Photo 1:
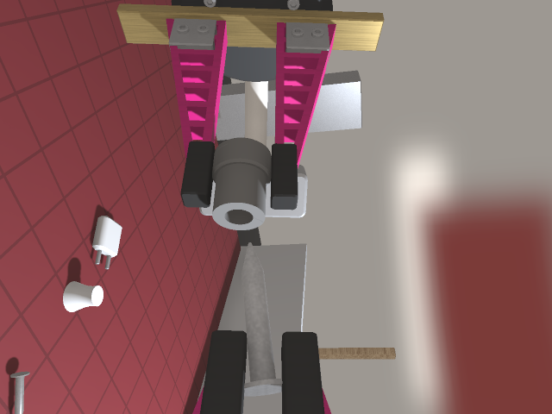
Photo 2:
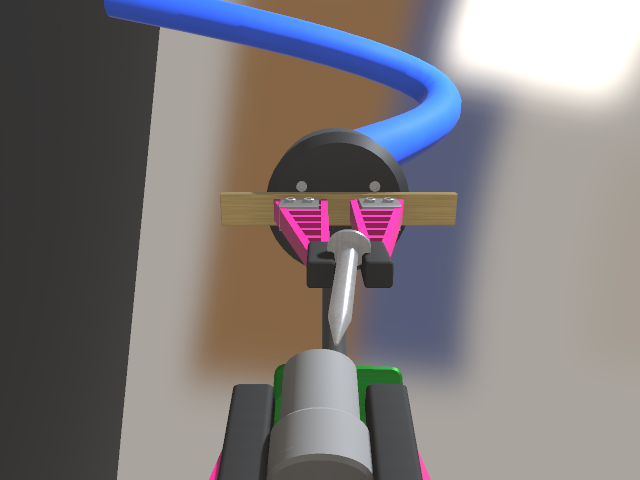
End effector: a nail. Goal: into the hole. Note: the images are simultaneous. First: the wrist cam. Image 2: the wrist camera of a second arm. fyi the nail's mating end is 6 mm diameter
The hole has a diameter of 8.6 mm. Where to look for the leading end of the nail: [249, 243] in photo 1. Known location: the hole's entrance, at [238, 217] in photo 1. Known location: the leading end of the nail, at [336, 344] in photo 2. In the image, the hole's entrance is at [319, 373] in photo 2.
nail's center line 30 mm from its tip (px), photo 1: [260, 352]
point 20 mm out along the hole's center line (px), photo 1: [234, 279]
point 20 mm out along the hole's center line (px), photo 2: [319, 307]
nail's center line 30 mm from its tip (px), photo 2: [346, 265]
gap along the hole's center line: 9.8 mm
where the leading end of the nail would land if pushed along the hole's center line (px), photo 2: [337, 379]
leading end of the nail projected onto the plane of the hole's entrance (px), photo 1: [251, 213]
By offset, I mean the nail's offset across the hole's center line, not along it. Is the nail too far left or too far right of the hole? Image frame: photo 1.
right
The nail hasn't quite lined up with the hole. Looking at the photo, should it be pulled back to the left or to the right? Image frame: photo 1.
It should be pulled back to the left.
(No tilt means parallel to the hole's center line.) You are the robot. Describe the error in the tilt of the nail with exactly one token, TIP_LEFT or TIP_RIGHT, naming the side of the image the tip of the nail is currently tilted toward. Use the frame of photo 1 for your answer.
TIP_LEFT
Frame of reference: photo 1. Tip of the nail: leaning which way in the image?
Left
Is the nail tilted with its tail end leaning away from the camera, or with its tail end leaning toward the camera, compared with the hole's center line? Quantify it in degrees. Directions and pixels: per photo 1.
toward, 1.3°
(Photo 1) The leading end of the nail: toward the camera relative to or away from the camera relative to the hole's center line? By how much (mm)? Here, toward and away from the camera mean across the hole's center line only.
toward, 2.3 mm
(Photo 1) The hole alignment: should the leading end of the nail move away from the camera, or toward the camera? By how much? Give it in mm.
away, 2.3 mm
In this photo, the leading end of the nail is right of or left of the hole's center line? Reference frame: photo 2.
right
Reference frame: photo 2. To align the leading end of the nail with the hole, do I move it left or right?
left
